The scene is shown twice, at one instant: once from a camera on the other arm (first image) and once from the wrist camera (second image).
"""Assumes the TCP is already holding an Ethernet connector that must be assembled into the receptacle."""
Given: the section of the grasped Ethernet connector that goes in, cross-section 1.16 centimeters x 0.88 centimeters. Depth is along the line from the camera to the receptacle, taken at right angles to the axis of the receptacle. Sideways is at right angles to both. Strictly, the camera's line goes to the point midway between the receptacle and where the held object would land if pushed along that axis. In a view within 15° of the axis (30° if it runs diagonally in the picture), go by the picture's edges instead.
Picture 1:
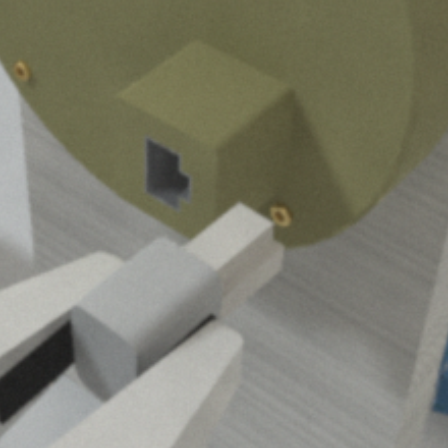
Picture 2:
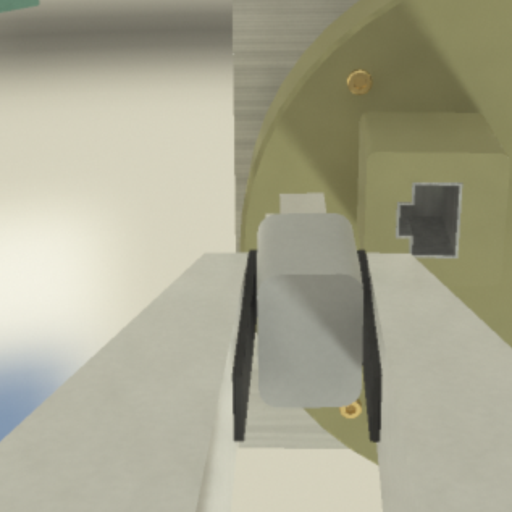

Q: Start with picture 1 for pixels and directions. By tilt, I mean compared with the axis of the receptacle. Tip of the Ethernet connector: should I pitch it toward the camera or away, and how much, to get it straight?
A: Away, 2°
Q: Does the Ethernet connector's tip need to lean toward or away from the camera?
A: It needs to lean away from the camera.
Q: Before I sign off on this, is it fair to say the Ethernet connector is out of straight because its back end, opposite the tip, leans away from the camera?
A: Yes
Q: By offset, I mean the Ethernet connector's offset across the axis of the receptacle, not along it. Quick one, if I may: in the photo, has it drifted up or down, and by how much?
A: Down, 17.3 mm
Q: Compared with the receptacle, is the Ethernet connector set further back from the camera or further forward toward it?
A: Further forward
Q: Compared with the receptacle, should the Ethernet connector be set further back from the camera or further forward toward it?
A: Further back
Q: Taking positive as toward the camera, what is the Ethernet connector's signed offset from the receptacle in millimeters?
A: +11.4 mm
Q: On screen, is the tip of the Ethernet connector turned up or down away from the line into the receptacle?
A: down
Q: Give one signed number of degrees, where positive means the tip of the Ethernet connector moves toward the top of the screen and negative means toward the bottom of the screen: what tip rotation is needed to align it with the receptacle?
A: 2
